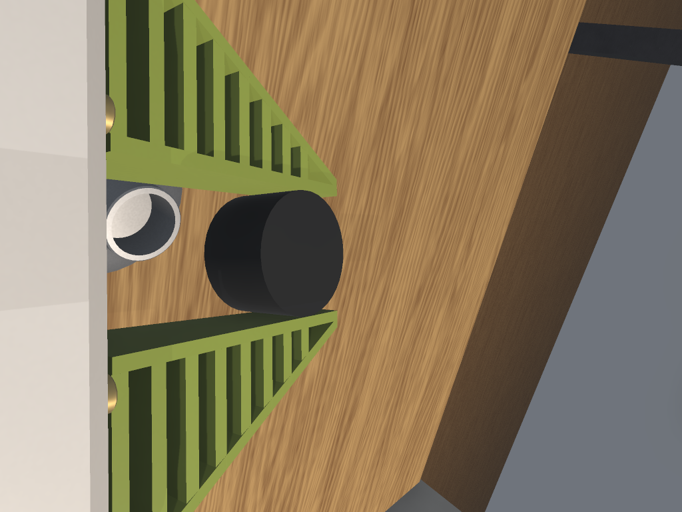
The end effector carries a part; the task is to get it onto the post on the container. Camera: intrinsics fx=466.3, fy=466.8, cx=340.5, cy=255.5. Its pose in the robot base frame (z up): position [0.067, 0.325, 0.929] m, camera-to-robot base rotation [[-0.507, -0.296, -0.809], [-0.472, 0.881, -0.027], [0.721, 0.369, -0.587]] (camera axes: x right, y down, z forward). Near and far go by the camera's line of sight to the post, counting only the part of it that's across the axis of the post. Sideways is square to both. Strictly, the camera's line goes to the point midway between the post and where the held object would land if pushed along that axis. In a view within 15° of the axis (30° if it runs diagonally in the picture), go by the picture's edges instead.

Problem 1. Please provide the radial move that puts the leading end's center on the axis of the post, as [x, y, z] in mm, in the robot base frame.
[-1.7, 9.7, 0.0]
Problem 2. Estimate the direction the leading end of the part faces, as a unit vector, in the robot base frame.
[-0.06, 0.37, -0.93]
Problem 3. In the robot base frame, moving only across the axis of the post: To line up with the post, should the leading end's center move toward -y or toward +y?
+y
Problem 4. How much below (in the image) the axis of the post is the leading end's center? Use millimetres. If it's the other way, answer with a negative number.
-9
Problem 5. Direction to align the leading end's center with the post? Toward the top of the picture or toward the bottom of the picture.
down
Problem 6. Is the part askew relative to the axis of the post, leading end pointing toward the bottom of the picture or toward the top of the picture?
down
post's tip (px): [144, 225]
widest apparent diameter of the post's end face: 78 px
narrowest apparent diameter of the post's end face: 68 px
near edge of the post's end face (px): [113, 205]
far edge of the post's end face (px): [172, 241]
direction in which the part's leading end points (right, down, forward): [-0.81, 0.00, 0.59]
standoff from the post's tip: 50 mm
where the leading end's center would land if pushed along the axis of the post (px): [155, 196]
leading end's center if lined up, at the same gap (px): [236, 289]
